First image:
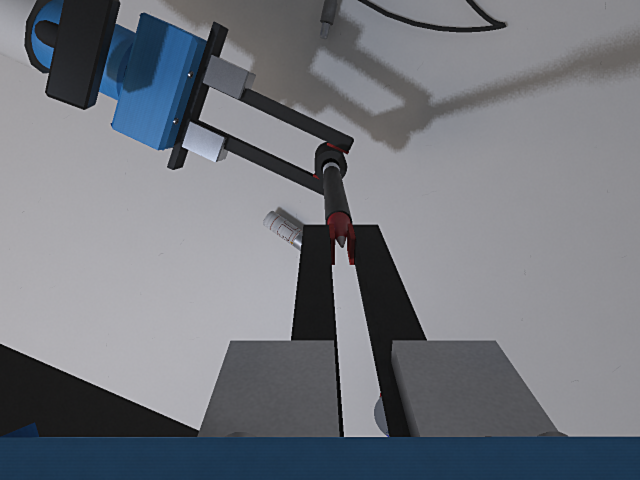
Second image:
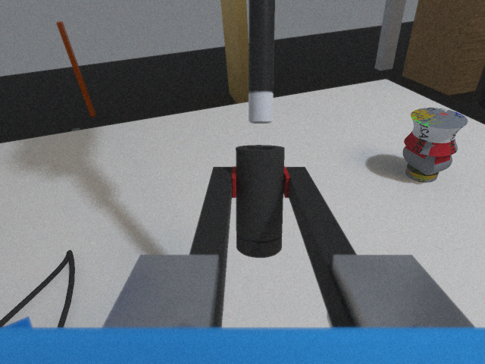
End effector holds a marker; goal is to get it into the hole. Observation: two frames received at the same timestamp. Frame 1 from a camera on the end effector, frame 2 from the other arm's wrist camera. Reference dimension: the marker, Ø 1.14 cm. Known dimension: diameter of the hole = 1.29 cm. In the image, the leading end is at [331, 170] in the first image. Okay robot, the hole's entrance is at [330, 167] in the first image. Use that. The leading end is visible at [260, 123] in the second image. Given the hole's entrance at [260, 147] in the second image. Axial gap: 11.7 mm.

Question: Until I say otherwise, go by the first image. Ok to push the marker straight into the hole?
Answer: Yes. It's lined up and straight, so push it straight in.
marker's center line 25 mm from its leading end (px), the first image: [332, 178]
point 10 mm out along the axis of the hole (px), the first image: [331, 170]
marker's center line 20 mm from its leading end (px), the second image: [261, 78]
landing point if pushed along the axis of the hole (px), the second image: [260, 147]
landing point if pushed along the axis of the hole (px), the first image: [330, 167]
